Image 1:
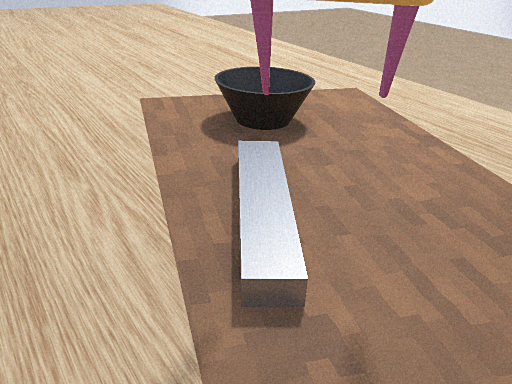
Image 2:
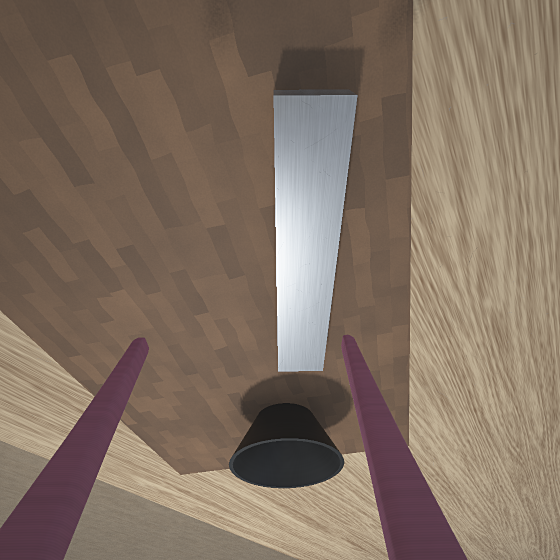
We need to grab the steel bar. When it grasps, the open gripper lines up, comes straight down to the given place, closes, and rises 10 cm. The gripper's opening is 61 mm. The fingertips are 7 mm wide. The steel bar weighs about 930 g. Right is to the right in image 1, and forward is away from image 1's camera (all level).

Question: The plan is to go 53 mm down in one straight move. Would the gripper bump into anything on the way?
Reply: No
